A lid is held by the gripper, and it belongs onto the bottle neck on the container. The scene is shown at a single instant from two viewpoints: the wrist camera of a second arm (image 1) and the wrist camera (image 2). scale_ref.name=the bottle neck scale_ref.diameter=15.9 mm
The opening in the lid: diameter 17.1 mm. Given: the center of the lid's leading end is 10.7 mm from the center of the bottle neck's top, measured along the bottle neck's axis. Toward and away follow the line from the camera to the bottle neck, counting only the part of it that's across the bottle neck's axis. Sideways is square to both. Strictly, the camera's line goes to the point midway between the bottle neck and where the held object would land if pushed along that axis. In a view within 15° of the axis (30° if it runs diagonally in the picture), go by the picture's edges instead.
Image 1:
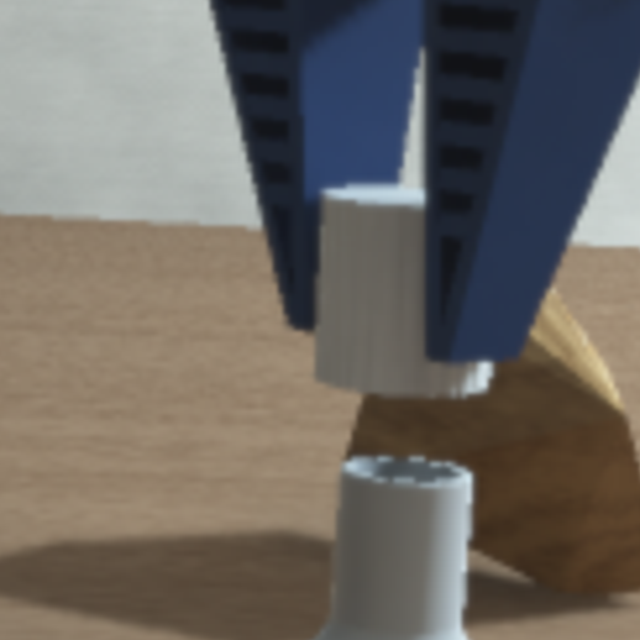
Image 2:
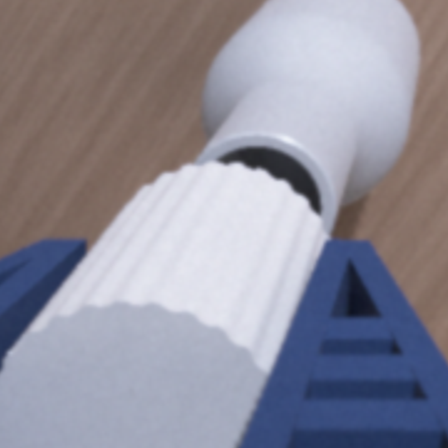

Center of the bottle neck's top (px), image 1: (406, 470)
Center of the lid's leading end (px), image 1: (400, 381)
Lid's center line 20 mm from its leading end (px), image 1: (410, 214)
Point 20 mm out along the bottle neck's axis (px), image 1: (418, 304)
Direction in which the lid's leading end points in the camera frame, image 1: [-0.05, 0.99, 0.16]
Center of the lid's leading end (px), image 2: (222, 267)
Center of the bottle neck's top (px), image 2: (258, 205)
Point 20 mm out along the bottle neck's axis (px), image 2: (204, 313)
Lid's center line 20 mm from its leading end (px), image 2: (148, 417)
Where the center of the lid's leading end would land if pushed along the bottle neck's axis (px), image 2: (249, 214)
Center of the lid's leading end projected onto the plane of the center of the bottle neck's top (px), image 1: (394, 469)
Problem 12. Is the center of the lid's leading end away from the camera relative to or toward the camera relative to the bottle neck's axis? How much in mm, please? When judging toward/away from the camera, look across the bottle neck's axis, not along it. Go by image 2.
Away, 1.4 mm
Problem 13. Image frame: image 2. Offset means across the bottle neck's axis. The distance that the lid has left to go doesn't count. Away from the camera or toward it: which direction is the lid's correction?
Toward the camera.
